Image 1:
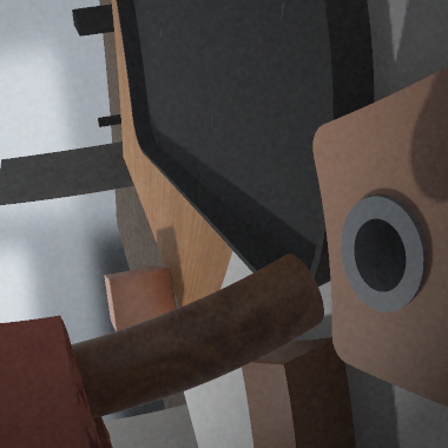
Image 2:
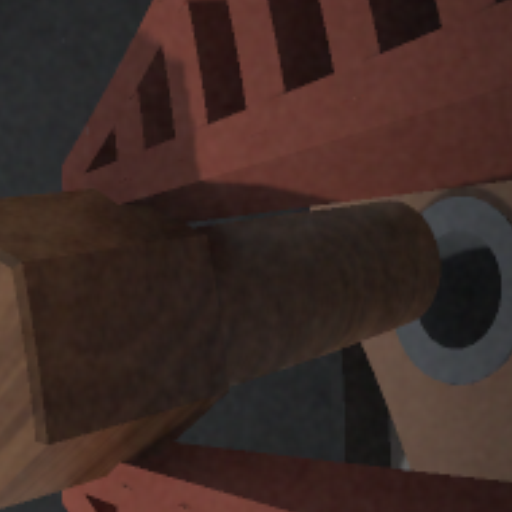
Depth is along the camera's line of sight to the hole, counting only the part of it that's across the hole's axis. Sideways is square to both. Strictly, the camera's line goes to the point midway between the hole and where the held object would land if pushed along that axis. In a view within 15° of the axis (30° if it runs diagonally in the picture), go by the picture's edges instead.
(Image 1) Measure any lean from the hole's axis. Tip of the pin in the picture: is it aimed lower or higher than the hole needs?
higher
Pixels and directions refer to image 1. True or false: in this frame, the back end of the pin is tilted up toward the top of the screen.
False
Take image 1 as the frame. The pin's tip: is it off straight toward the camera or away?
Toward, by 12°.
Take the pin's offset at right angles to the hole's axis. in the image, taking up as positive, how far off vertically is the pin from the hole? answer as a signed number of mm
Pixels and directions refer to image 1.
+1 mm
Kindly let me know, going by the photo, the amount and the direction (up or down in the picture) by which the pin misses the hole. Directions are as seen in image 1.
Up, 1 mm
